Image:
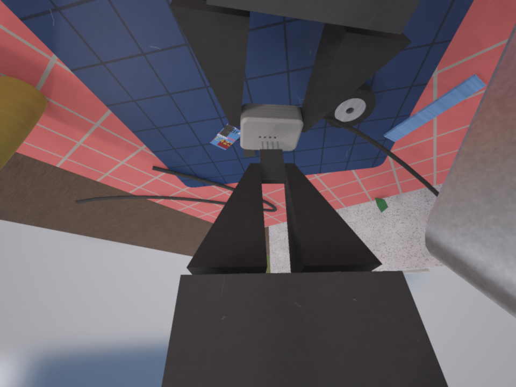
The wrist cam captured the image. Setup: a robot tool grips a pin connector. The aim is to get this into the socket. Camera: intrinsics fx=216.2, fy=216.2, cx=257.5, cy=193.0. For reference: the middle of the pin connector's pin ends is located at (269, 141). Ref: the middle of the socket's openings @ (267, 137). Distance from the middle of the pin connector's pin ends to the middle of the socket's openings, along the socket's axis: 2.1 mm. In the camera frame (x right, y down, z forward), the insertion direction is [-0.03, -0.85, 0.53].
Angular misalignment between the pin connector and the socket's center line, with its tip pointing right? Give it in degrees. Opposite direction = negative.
0
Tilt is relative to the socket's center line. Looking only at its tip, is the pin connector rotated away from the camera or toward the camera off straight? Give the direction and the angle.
Away from the camera, 3°
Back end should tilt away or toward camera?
away
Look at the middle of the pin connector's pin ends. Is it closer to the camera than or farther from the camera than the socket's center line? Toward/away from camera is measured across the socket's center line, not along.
farther
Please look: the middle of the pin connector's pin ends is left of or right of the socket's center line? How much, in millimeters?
right, 1.3 mm
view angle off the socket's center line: 44°
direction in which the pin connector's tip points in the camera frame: [-0.03, -0.82, 0.57]
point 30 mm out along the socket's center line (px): (270, 172)
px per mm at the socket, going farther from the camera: 1.1
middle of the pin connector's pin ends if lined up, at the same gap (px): (267, 139)
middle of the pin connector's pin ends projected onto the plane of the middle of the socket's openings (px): (269, 139)
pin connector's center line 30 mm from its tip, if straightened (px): (272, 176)
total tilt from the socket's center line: 3°
